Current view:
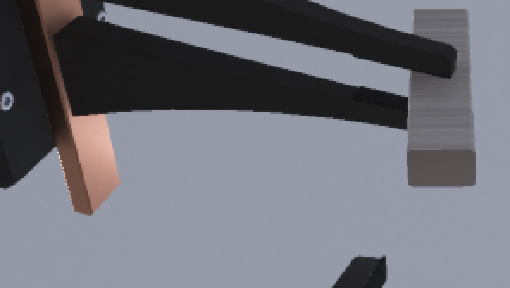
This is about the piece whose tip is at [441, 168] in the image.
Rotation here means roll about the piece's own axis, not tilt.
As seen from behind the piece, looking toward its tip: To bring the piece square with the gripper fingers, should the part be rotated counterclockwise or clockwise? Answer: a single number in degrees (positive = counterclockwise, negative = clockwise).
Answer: 6
